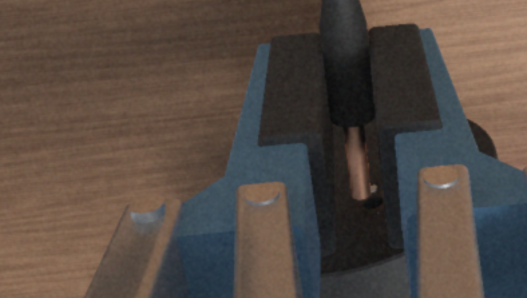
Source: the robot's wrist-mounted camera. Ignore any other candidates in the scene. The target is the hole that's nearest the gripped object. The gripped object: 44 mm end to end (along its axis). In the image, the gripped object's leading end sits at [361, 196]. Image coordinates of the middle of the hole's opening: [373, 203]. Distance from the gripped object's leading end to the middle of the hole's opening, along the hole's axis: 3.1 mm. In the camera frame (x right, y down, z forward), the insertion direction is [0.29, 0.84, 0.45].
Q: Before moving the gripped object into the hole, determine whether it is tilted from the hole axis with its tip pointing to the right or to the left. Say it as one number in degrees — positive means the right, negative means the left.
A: -12

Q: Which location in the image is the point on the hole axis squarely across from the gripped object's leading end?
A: [368, 190]

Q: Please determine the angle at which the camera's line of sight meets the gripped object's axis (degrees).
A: 56°

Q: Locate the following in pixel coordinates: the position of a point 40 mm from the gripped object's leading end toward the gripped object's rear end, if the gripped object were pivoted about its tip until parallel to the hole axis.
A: [294, 14]

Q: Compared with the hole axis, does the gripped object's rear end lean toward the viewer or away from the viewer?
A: Toward

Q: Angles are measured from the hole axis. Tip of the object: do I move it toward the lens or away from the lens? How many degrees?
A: Toward the lens, 3°

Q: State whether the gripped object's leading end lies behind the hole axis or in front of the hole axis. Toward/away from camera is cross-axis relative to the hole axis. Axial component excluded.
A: In front

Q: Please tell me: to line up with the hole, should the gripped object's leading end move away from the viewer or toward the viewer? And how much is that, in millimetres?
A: Away, 1.1 mm

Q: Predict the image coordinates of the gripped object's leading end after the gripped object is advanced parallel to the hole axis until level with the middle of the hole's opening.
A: [365, 209]

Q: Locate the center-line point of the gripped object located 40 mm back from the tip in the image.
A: [341, 7]

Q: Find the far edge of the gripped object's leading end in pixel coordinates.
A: [359, 192]

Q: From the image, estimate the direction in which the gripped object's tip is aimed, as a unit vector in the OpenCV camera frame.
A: [0.09, 0.88, 0.47]

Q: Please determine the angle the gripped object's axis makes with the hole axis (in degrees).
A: 12°

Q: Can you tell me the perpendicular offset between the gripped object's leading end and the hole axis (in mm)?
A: 2.1 mm
